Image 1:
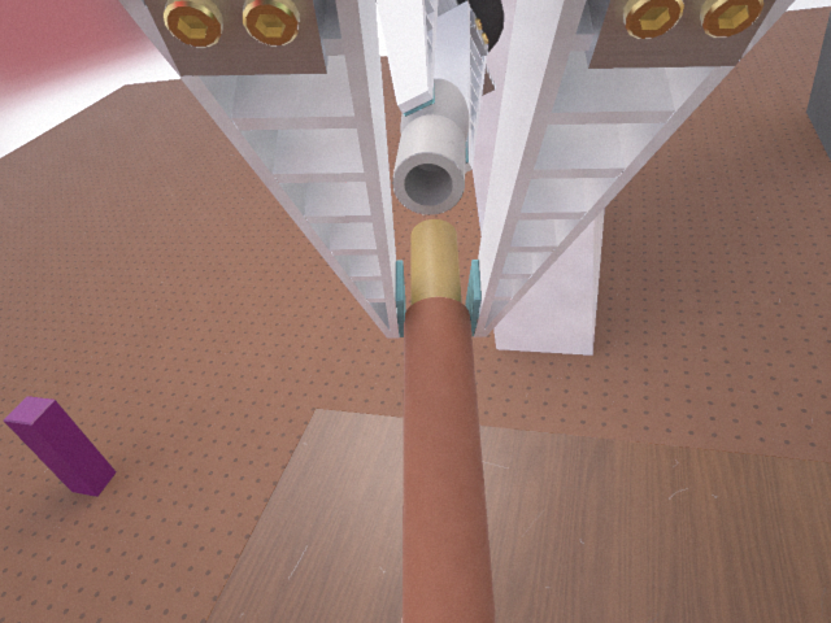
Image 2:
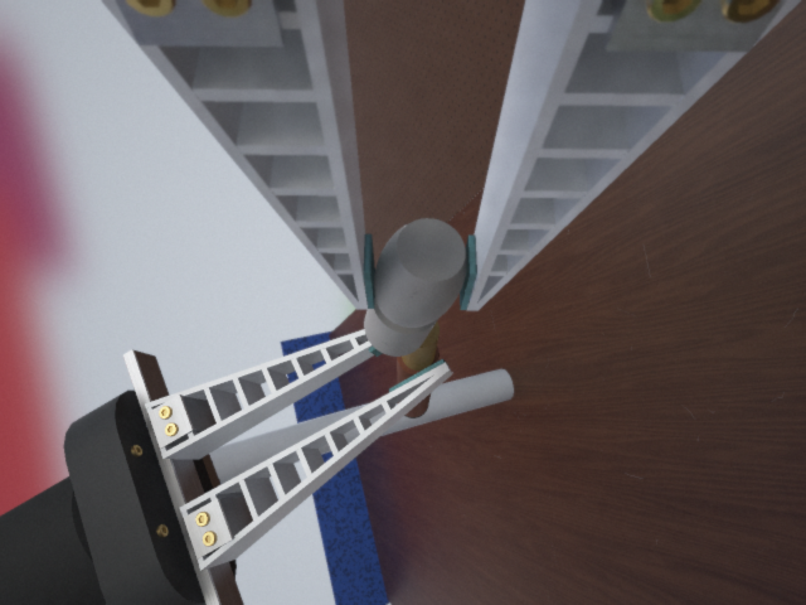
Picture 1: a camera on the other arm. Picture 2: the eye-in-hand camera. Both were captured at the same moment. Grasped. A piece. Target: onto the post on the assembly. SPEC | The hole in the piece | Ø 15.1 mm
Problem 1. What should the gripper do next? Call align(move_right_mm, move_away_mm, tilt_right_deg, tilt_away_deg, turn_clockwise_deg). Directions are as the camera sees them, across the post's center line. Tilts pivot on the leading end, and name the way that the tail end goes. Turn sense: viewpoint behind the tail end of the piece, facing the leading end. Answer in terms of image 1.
align(1.1, 9.7, -4, -8, 0)
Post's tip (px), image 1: [433, 236]
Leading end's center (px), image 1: [428, 185]
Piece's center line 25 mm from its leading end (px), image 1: [432, 146]
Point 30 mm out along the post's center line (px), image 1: [431, 174]
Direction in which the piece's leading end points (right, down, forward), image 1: [-0.07, 0.69, -0.72]
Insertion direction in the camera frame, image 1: [0.01, 0.78, -0.62]
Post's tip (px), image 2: [420, 329]
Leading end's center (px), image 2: [395, 326]
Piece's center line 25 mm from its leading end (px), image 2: [407, 299]
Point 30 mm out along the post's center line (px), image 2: [424, 298]
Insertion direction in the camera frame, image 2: [-0.01, 0.38, 0.93]
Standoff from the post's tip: 12 mm
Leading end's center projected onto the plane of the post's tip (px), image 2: [395, 337]
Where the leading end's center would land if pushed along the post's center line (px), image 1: [429, 212]

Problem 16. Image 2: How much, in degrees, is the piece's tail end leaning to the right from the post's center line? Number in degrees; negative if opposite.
9

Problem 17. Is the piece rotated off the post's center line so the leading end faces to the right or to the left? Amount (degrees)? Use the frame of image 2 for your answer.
9° left

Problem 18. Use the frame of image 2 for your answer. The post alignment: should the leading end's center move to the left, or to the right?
Right
